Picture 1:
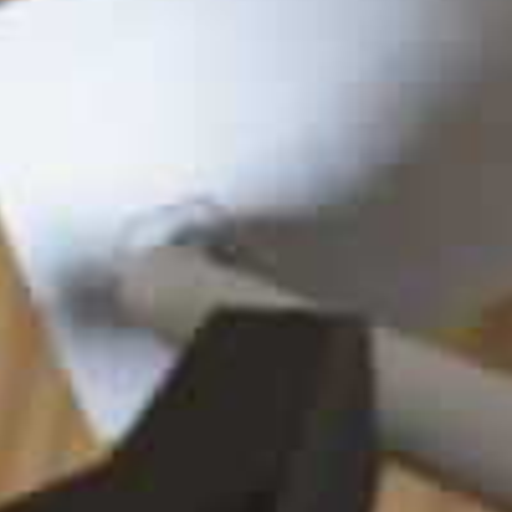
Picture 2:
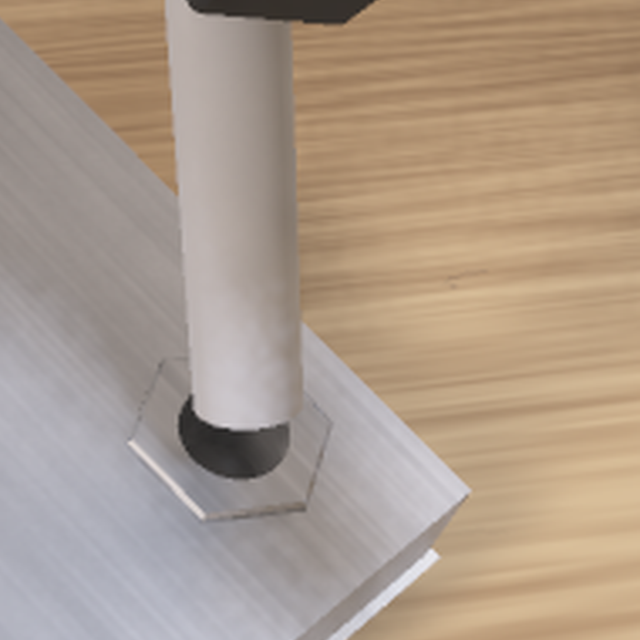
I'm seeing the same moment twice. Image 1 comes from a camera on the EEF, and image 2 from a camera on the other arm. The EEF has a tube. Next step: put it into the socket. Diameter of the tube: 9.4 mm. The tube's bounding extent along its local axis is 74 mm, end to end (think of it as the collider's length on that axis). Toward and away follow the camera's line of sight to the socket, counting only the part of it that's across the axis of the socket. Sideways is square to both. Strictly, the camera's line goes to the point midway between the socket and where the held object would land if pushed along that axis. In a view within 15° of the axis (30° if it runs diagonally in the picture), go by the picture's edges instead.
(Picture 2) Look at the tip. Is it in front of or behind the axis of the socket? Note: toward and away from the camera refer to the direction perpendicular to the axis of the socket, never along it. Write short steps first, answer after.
Picture 2: tip at (248, 404), socket at (234, 430)
Picture 1: tip at (158, 287), socket at (190, 281)
Let g be the gap along the axis, d the offset away from picture 2's camera, and s the offset to the right in picture 2
s ≈ 0.3 mm
In picture 2 it looks 2.6 mm out along the axis: 0.54 g + 0.84 d = 2.6
In picture 1 it looks -2.8 mm across the axis (right is positive): 0.97 d - 0.26 s = -2.8
Solving: g = 9.2 mm, d = -2.8 mm
=> In front
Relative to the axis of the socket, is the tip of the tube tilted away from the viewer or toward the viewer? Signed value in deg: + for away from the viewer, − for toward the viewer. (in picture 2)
-27
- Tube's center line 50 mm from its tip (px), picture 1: (472, 432)
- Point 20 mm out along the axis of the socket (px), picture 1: (165, 332)
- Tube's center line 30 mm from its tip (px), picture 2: (231, 58)
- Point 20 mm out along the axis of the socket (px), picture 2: (285, 308)
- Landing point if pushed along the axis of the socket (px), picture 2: (227, 454)
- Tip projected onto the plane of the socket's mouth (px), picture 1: (170, 266)
